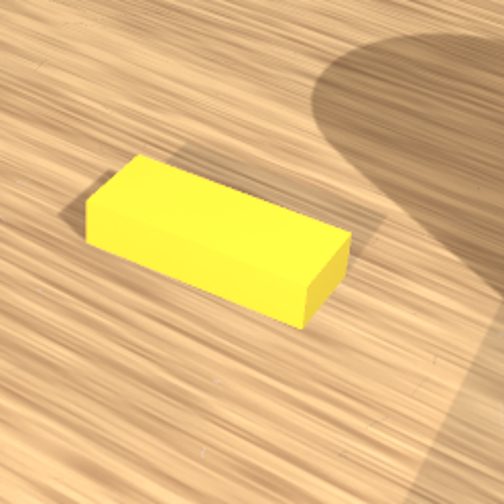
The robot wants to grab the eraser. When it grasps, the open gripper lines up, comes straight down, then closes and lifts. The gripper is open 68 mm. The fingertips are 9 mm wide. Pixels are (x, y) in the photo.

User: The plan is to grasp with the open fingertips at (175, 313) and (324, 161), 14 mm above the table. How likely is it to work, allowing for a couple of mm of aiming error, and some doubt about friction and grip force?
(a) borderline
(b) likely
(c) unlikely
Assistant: a
